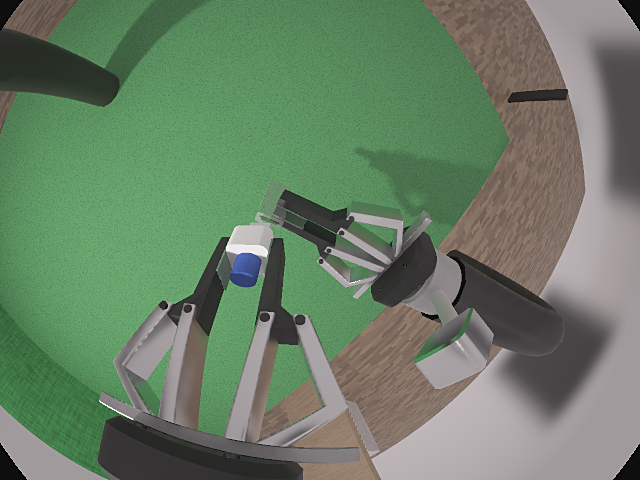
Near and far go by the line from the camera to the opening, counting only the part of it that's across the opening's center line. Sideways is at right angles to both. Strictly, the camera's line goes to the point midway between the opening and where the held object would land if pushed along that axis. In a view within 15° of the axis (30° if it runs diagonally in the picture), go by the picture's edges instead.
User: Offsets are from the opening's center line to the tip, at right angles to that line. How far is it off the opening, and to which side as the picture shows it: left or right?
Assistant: 5 mm to the left

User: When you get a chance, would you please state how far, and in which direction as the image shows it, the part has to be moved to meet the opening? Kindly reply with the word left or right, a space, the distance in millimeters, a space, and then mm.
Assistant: right 5 mm

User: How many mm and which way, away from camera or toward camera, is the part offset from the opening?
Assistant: 3 mm toward the camera.

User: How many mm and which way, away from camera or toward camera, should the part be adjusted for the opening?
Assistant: 3 mm away from the camera.

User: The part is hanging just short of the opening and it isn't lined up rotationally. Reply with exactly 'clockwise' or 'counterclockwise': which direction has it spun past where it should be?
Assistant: counterclockwise

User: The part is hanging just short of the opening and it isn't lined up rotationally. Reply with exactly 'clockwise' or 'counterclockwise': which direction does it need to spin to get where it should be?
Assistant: clockwise
